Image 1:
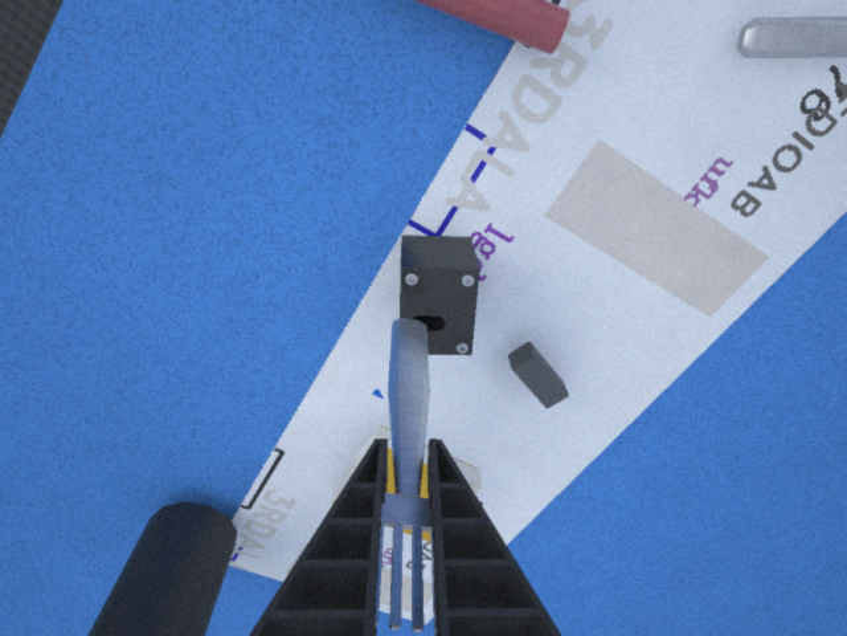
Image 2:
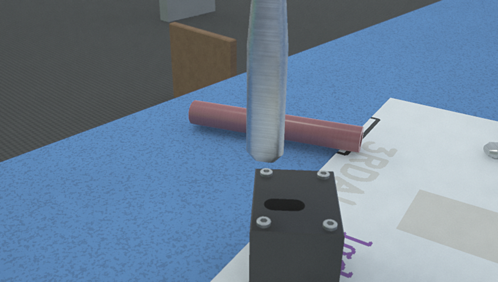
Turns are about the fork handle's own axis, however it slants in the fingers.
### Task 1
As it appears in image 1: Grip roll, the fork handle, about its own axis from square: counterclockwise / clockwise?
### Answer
Clockwise
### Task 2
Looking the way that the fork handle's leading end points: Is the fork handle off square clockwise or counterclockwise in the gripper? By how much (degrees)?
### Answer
Clockwise, 11°
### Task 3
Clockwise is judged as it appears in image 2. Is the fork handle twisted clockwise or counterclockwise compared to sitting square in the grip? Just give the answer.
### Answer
Clockwise
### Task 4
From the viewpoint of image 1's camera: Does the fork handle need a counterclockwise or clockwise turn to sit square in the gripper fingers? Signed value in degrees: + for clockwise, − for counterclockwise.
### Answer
-11
